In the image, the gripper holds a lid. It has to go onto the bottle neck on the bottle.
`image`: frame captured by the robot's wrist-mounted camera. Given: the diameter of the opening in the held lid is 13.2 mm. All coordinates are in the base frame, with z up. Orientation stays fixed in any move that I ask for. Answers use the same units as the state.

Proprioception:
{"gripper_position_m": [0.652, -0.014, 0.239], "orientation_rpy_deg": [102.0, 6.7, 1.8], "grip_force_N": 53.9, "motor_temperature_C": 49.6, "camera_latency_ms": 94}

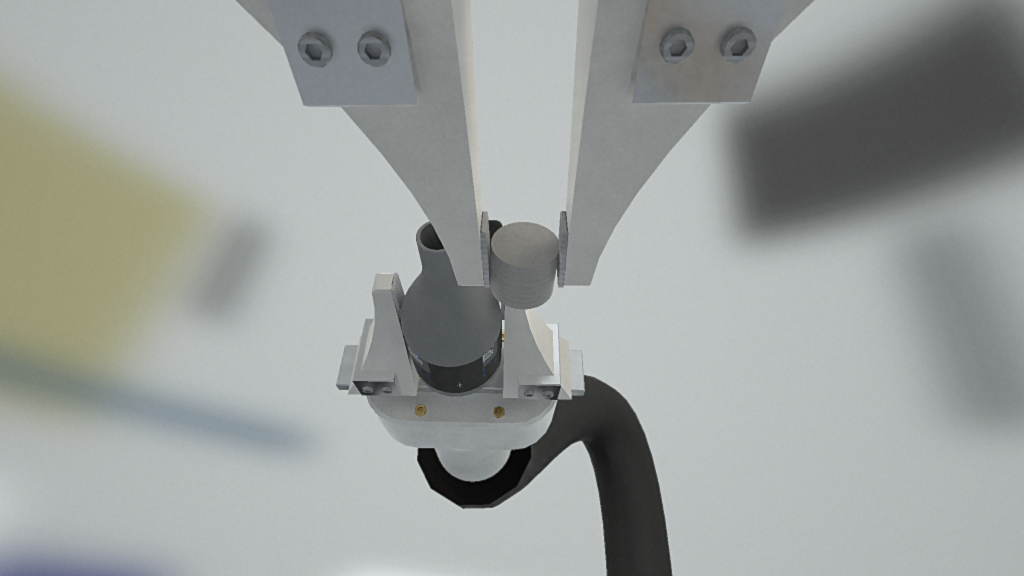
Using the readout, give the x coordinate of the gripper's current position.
0.652
